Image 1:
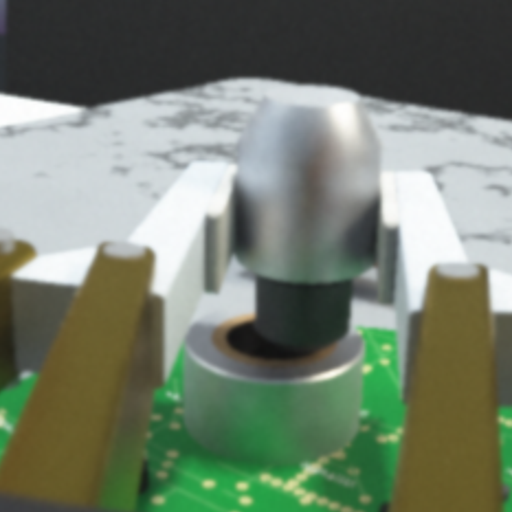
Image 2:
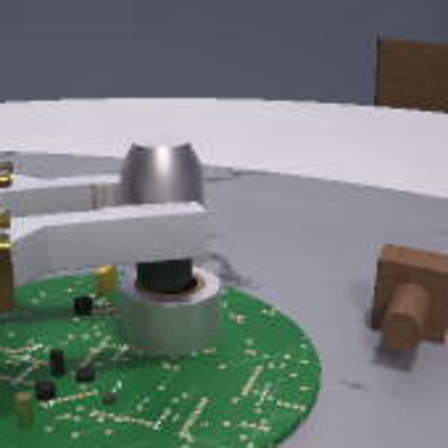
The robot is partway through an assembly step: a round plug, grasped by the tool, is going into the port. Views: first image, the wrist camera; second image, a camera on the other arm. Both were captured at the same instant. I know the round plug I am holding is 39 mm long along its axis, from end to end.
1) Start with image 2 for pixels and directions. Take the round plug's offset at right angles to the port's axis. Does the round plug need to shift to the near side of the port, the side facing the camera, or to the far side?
far
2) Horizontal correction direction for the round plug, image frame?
right
